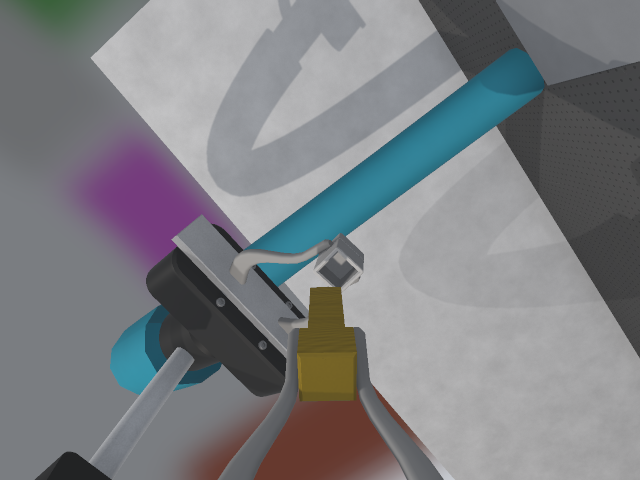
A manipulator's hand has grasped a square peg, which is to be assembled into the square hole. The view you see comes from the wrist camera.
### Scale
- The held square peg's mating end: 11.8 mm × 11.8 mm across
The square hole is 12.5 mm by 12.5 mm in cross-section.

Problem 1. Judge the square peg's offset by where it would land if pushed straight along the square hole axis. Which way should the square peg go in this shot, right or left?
It should go right.
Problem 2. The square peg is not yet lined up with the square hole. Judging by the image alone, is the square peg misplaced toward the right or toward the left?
Toward the left
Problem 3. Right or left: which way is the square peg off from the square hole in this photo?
It's off to the left.
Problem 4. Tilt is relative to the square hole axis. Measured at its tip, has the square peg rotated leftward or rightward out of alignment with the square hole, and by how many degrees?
Leftward, 6°
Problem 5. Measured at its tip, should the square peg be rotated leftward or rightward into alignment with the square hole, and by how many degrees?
Rightward, 6°
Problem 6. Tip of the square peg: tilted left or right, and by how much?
Left by 6°
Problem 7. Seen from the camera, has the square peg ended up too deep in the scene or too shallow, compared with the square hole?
Too deep
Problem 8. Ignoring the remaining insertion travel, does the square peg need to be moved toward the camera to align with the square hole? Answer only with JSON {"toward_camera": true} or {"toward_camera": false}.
{"toward_camera": true}
